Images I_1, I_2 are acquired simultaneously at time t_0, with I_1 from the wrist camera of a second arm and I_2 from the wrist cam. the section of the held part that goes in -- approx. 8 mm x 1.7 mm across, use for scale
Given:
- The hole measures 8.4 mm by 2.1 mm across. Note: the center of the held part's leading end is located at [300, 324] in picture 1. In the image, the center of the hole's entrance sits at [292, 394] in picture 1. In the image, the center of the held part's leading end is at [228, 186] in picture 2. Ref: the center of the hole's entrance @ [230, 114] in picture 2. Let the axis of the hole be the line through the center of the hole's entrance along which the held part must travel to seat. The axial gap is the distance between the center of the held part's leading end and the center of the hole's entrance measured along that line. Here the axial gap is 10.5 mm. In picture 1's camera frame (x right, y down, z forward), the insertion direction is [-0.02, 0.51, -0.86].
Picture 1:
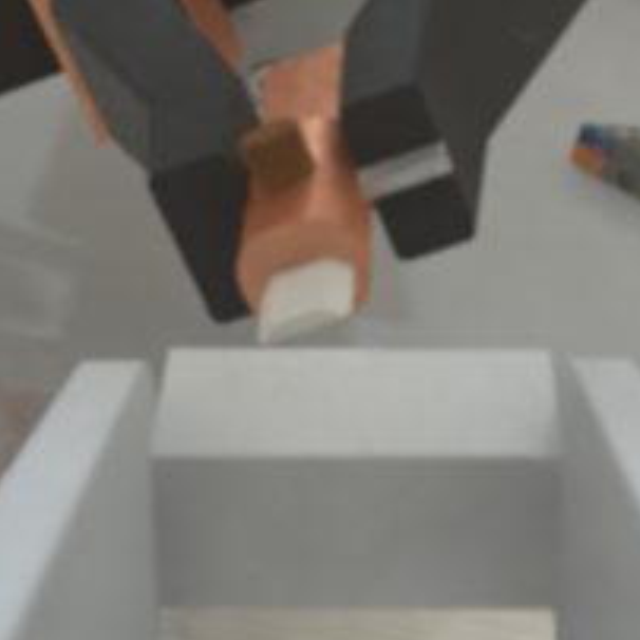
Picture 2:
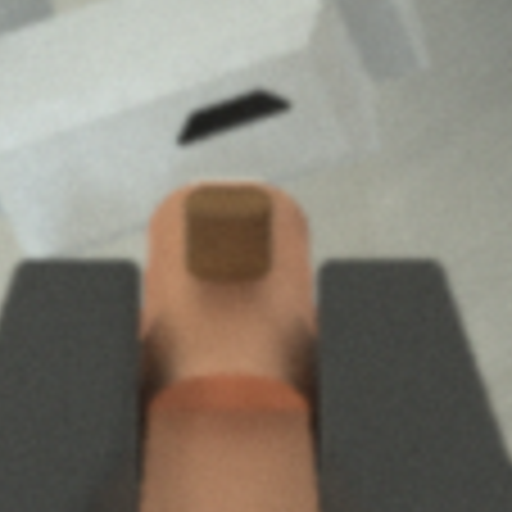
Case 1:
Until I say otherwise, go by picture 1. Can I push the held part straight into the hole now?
Not yet. Twist the held part 21.0° anticlockwise, as seen from its rear end. Then guide it straight in.
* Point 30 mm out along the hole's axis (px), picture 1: [308, 215]
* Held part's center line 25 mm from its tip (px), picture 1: [311, 186]
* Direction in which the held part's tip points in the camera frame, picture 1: [-0.02, 0.51, -0.86]
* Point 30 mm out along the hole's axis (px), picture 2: [231, 348]
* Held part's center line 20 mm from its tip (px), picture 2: [228, 351]
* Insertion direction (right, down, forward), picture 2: [0.00, -0.35, 0.94]
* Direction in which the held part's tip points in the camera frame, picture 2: [0.00, -0.35, 0.94]
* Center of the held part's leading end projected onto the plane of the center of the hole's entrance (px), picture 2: [228, 113]
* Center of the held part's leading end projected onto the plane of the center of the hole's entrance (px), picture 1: [294, 393]
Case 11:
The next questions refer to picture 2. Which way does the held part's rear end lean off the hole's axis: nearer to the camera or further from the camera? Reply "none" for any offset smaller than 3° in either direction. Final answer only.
none
